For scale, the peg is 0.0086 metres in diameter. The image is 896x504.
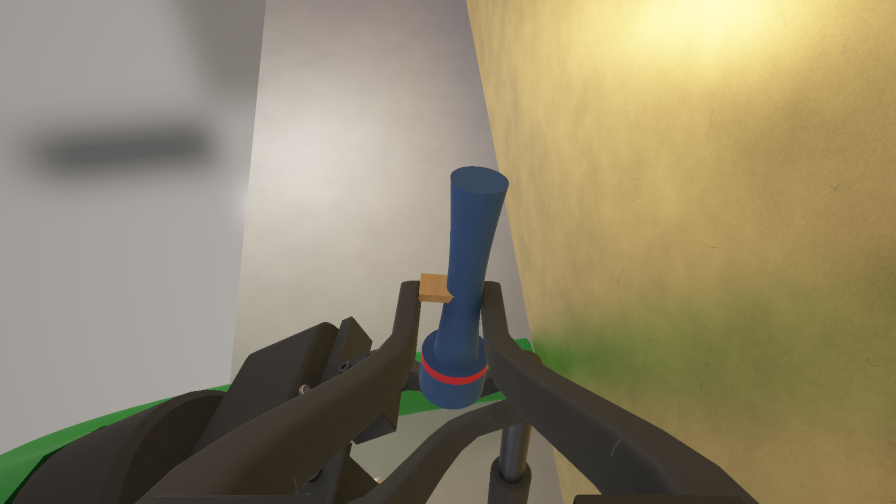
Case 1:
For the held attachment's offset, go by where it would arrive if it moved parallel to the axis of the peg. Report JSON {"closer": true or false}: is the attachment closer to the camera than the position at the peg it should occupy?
{"closer": true}
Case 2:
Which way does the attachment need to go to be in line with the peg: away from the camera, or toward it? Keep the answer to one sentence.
It needs to go away from the camera.
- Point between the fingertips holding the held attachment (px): [450, 289]
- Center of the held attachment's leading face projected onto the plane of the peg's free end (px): [451, 386]
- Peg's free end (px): [525, 361]
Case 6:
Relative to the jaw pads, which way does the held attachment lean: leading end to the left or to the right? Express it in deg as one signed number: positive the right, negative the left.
-4.9
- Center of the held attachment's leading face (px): [451, 382]
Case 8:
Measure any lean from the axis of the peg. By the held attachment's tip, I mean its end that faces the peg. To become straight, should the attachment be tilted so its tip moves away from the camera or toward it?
It should be tilted so its tip moves toward the camera.
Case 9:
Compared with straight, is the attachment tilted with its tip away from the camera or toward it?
It's tilted with its tip away from the camera.
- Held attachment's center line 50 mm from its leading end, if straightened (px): [452, 195]
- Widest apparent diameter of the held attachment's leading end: 64 px
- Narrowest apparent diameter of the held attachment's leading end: 51 px
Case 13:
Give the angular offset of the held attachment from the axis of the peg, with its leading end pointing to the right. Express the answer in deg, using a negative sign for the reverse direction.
-5.3
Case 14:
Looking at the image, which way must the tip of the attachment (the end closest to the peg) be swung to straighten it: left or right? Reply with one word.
right
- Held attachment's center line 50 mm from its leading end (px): [476, 202]
